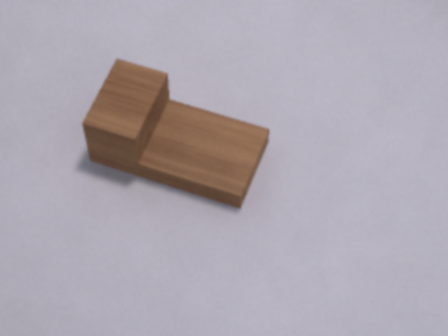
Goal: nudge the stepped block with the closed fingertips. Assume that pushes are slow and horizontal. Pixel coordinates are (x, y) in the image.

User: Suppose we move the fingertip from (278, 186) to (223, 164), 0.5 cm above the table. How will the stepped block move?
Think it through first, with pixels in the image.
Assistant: In the image, it goes mostly left.
The center of mass is at (159, 132). Projected to the push's height, it's at (160, 141).
The push's line passes through the center of mass.
Pushing left, through the center of mass, slides it with almost no turn.
Answer: It slides along with almost no turn.
